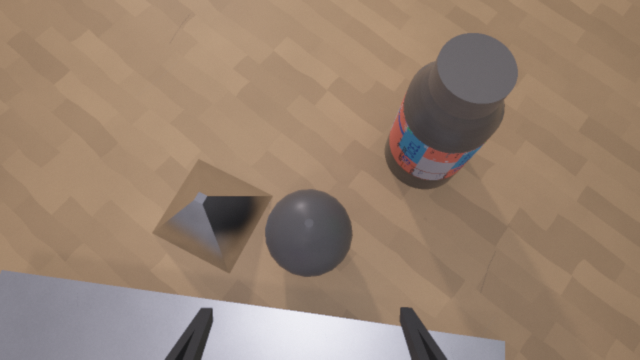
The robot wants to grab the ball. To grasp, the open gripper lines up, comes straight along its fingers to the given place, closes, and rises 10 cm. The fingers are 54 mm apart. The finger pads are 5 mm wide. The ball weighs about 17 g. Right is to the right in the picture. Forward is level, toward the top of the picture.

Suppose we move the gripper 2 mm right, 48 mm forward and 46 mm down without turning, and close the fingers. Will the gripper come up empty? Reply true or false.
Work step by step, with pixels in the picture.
Open fingertips: [247, 197] and [377, 197]
Their height above the table: 35 mm
Way in: clear.
The fingers overlap it by 3 mm from their tips.
They meet a corner or a slope.
That's too steep for friction to hold.
Answer: true

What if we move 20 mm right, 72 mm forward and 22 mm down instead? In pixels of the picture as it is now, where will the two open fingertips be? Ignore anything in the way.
[290, 119] and [431, 121]

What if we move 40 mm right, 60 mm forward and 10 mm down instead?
[345, 136] and [498, 137]
